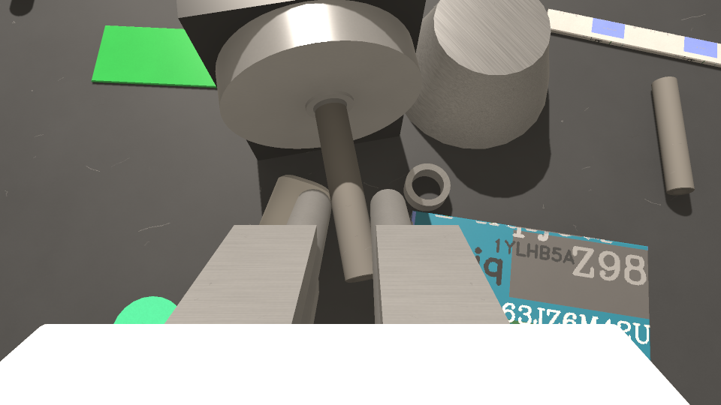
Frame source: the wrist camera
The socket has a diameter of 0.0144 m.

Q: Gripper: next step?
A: It's lined up and straight, so push it straight in.
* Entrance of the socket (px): (330, 107)
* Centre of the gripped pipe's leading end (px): (330, 111)
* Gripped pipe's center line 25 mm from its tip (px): (341, 165)
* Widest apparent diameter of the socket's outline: 34 px
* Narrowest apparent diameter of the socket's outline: 17 px
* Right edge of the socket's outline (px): (347, 104)
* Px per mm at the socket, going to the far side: 1.2
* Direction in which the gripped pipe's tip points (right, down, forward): [-0.19, -0.94, 0.28]
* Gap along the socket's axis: 2 mm
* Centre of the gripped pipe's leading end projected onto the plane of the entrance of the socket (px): (330, 107)
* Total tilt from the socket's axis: 0°
